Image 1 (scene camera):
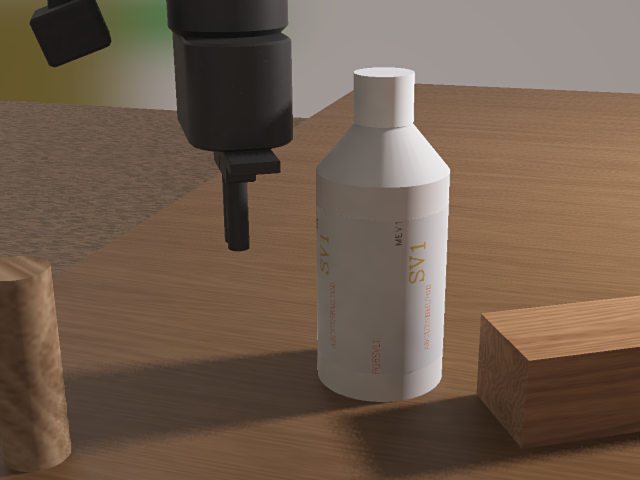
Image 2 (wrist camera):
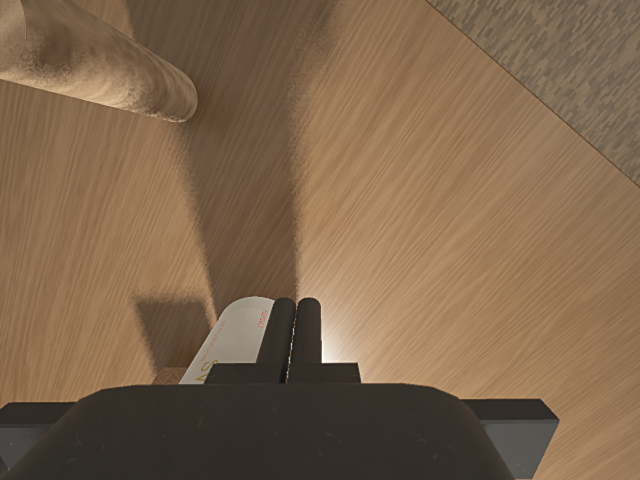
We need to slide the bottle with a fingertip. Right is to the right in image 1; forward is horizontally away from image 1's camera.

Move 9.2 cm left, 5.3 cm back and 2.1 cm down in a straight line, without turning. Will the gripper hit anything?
No
